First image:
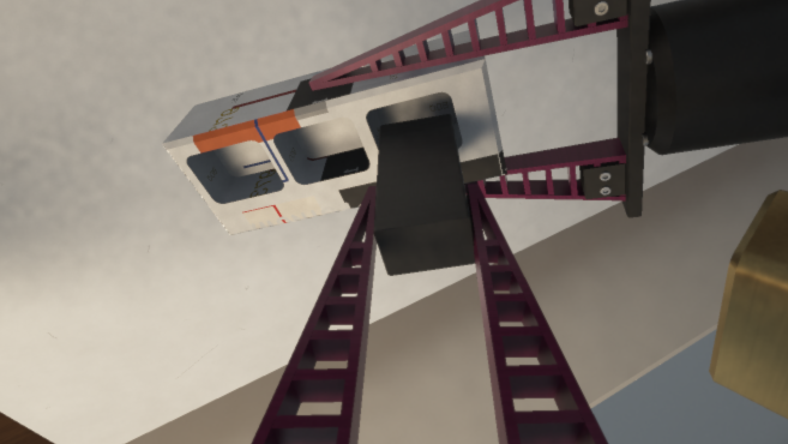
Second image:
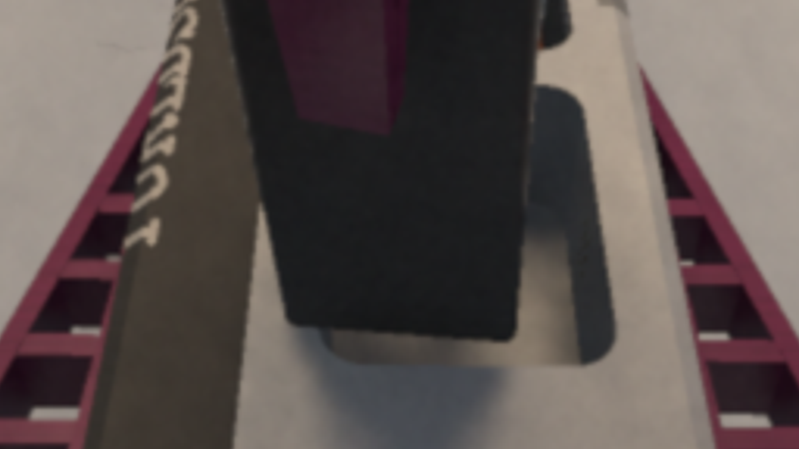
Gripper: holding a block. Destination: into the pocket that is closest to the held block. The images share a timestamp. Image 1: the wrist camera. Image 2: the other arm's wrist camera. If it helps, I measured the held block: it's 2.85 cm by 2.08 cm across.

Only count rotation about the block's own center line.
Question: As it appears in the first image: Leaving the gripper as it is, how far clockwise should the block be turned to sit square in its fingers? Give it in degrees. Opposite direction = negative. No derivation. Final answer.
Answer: +9
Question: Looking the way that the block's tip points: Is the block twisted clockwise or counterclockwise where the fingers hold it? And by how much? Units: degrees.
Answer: counterclockwise, 9°
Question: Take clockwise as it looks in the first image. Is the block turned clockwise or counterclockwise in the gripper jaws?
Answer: counterclockwise
